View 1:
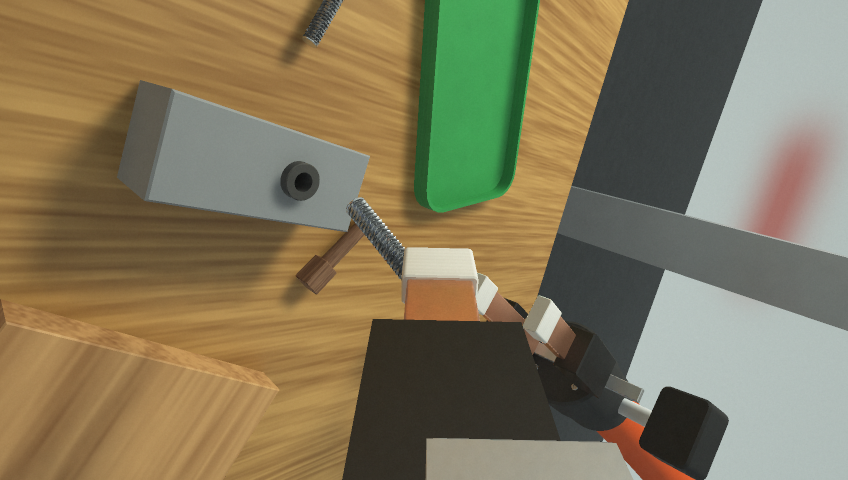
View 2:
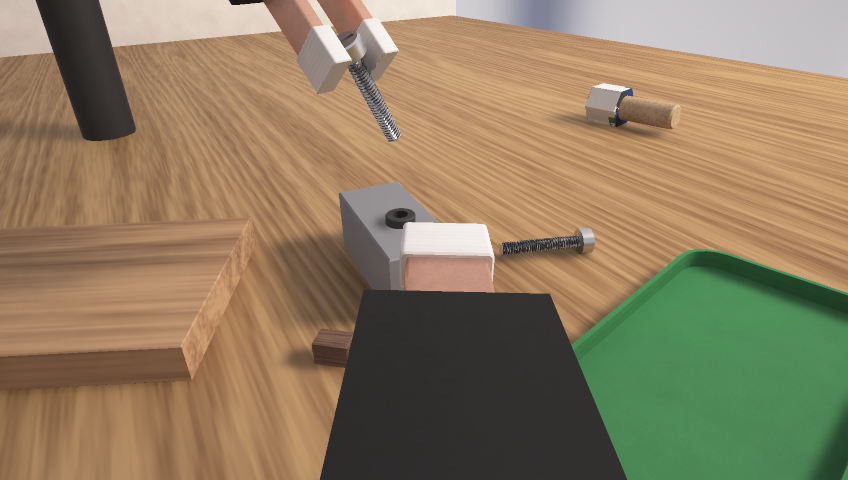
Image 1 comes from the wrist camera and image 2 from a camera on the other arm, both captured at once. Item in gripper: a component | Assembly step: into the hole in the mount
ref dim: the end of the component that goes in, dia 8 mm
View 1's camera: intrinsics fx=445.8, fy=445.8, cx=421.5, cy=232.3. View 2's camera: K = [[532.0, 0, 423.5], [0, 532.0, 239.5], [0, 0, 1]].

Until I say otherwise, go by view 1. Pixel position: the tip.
(354, 204)
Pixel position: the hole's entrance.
(303, 182)
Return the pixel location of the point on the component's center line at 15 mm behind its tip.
(379, 234)
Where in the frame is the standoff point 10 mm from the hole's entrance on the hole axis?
(316, 188)
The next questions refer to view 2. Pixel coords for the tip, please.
(394, 137)
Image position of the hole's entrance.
(400, 214)
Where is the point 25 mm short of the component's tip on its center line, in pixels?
(373, 98)
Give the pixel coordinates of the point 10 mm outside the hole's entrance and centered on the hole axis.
(399, 197)
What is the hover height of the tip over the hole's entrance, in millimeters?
41
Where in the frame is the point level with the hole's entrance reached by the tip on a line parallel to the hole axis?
(398, 210)
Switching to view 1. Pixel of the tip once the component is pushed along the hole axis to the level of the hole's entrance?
(294, 178)
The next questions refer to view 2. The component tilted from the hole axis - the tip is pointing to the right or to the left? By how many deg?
20 degrees right
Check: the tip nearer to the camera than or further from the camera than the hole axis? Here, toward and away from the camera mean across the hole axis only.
Further
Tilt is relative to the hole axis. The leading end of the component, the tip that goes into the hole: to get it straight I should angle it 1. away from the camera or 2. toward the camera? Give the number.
2
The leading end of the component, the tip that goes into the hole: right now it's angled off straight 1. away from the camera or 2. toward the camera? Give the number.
1
